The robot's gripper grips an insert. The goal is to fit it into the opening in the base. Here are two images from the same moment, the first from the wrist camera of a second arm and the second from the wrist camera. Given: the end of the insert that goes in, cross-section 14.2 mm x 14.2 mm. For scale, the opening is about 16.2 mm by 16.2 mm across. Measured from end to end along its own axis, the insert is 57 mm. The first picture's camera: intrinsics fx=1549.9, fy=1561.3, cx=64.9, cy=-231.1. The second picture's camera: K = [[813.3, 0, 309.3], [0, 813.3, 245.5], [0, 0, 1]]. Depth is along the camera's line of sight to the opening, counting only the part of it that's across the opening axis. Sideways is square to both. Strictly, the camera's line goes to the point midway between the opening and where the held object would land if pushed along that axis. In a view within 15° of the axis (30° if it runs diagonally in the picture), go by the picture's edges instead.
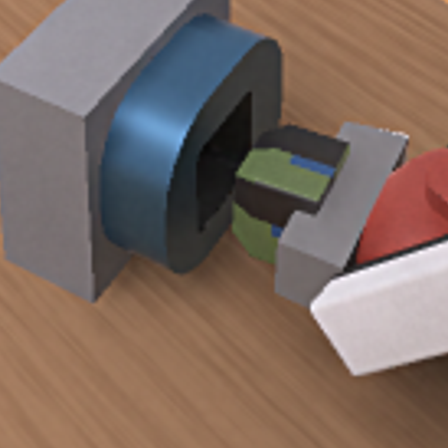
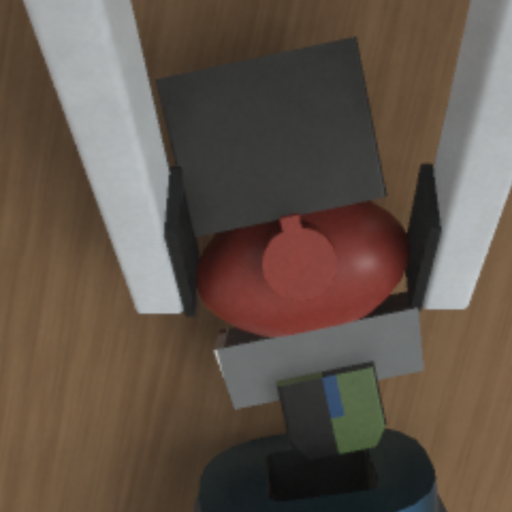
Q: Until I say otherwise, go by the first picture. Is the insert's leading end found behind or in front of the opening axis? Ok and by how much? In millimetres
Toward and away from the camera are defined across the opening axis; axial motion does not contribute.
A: In front, 4 mm
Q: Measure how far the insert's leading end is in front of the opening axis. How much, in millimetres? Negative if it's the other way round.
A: 4
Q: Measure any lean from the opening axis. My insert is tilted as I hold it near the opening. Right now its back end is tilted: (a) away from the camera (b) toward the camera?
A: a
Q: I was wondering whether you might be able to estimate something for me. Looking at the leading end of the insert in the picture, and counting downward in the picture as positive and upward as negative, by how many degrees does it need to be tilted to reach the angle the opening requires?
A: -4°
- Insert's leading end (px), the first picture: (247, 181)
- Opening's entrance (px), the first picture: (224, 161)
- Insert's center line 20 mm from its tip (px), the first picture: (381, 227)
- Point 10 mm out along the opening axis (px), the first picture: (285, 187)
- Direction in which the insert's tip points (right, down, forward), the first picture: [-0.88, -0.20, 0.42]
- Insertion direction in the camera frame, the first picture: [-0.83, -0.25, 0.51]
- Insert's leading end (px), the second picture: (340, 437)
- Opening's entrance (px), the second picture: (319, 469)
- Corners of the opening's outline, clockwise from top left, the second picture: (266, 453), (363, 440), (380, 487), (270, 502)
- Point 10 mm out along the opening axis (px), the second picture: (313, 409)
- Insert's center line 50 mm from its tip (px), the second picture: (269, 111)
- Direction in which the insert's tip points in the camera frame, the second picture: [0.20, 0.96, 0.20]
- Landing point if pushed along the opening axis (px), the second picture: (343, 472)
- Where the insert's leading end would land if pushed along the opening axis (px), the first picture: (213, 166)
